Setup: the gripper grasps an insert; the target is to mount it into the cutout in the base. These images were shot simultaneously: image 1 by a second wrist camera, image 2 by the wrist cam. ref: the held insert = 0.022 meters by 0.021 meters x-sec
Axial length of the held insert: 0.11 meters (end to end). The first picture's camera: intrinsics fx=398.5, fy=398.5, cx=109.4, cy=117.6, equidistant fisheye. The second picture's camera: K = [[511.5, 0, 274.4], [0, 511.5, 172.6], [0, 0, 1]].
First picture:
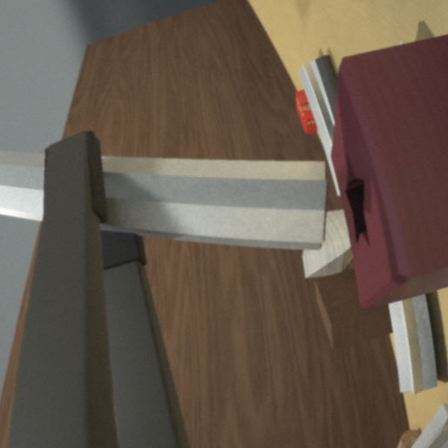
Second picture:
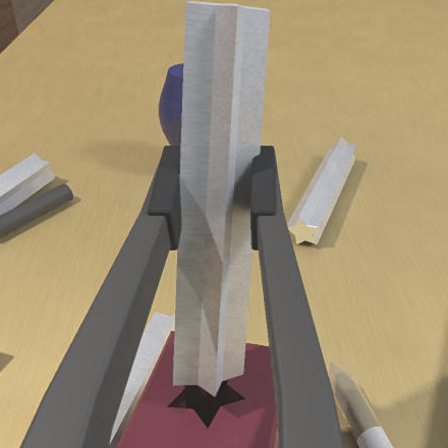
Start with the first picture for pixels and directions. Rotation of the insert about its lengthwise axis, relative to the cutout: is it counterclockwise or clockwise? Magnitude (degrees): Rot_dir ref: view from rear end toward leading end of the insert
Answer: 10° counterclockwise
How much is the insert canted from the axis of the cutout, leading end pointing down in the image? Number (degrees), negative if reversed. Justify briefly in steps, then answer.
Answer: Leading end at (325, 207)
50 mm back along its center line: (134, 197)
If it were straight, that would be at (129, 238)
The difference has a component of 41.0 px up in the image
At about 3.72 px/mm, that's 41.0 / 3.72 = 11.0 mm
Its rear end leans asin(11.0 / 50) = 13° that way, so its leading end points down in the image
Final answer: 13
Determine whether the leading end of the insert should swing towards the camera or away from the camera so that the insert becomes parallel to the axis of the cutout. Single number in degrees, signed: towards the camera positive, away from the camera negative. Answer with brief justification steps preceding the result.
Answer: If it were straight, the insert would be seen about 82° from end-on
It's seen about 87° from end-on
Its rear end leans 87 - 82 = 5° away from the camera, so its leading end points towards the camera
Final answer: -5
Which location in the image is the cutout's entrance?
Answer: (356, 202)
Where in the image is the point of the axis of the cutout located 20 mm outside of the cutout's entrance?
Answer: (276, 219)
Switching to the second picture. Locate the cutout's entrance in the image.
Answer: (206, 392)
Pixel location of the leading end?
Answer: (206, 373)
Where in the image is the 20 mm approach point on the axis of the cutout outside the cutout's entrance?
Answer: (205, 347)
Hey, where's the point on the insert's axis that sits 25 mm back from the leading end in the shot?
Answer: (210, 302)
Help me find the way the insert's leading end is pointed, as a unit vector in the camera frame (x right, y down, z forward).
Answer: [-0.08, 0.96, 0.25]
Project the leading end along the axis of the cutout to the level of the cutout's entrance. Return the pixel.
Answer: (206, 390)
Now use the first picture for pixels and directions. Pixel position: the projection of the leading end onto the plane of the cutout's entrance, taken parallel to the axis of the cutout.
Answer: (355, 201)
